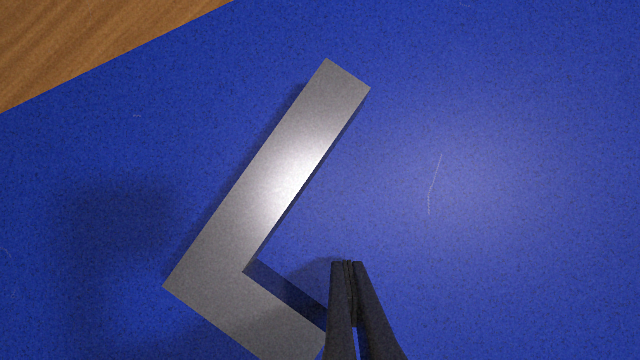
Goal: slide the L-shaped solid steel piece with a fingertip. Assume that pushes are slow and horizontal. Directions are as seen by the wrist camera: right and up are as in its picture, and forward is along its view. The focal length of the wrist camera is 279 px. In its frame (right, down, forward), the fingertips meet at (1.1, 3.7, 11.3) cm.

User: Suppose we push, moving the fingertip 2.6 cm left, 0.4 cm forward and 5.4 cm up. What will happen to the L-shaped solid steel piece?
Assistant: It slides, and turns counterclockwise by about 25° (seen from above).
